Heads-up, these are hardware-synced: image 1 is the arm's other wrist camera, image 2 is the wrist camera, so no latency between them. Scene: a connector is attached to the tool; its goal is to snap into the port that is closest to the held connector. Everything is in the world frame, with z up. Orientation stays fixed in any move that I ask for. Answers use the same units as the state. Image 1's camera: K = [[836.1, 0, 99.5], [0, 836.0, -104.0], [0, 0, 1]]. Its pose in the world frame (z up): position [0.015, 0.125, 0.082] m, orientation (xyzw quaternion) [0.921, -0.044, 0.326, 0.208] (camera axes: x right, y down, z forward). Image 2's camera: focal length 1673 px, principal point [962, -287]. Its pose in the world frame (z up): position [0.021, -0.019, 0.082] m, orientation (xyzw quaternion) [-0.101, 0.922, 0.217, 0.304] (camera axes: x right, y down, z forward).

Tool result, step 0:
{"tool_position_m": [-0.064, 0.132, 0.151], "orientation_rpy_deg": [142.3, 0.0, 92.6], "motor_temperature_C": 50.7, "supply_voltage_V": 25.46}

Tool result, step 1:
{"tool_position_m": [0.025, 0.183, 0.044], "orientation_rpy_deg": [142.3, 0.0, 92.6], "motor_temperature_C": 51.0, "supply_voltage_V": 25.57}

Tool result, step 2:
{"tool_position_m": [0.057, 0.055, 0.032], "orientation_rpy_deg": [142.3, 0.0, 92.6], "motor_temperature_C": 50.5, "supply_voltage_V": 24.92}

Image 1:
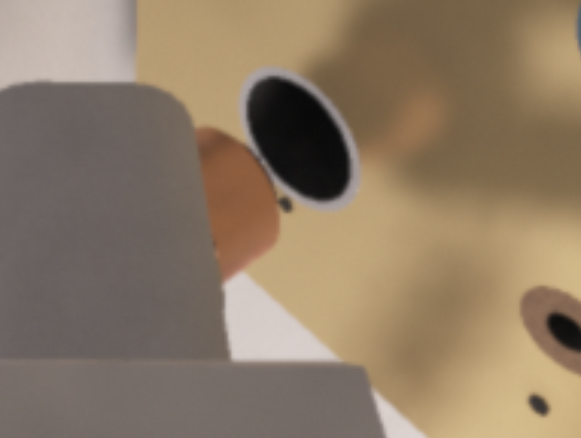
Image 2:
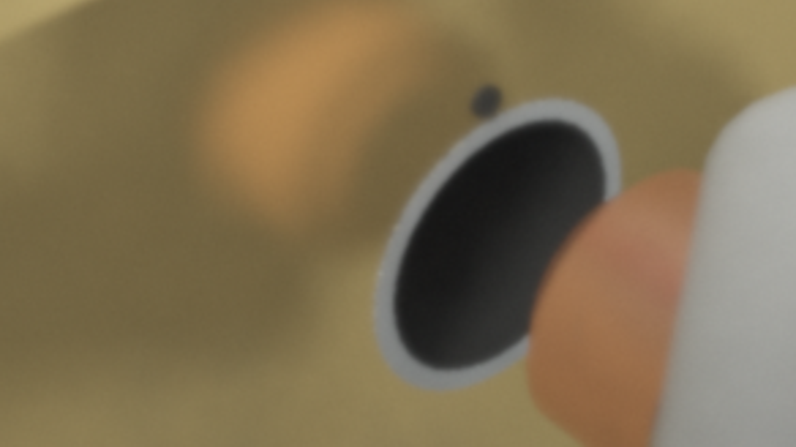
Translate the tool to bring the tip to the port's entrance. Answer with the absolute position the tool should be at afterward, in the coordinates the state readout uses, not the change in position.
[0.065, 0.057, 0.033]
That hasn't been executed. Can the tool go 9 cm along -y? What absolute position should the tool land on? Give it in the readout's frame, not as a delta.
[0.057, -0.035, 0.032]
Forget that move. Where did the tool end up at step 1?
[0.025, 0.183, 0.044]
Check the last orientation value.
[142.3, 0.0, 92.6]
